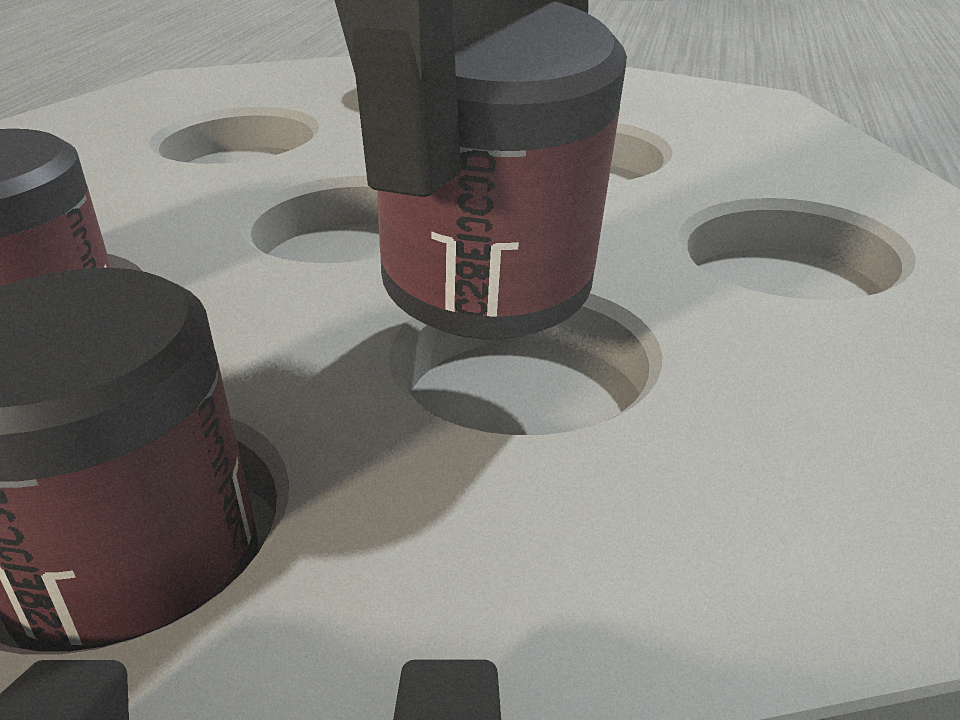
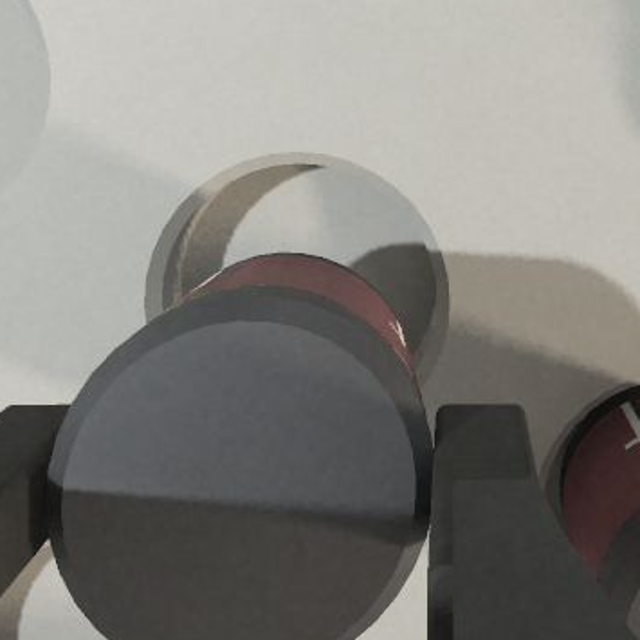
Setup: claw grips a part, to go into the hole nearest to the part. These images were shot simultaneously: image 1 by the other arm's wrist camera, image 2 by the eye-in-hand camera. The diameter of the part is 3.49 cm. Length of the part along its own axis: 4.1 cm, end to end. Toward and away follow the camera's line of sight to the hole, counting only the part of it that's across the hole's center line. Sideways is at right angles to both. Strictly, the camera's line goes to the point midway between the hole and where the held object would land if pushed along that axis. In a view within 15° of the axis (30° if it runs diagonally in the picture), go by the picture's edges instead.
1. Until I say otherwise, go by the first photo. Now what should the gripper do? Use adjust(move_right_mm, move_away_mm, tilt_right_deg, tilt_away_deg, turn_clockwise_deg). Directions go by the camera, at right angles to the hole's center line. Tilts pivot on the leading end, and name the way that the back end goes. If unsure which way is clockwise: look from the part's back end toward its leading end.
adjust(6.3, -2.7, -4, 8, 0)
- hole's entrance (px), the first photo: (524, 350)
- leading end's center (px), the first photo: (486, 280)
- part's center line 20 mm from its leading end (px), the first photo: (492, 173)
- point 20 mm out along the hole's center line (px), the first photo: (524, 245)
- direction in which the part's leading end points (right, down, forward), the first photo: [-0.04, 0.75, 0.66]
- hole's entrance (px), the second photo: (298, 303)
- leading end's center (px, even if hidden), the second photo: (285, 376)
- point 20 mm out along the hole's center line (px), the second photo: (272, 347)
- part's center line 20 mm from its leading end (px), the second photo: (269, 421)
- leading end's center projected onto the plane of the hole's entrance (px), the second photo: (300, 347)
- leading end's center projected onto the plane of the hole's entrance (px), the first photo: (488, 342)
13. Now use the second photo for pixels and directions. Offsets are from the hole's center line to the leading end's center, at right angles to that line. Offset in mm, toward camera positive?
-5.9 mm
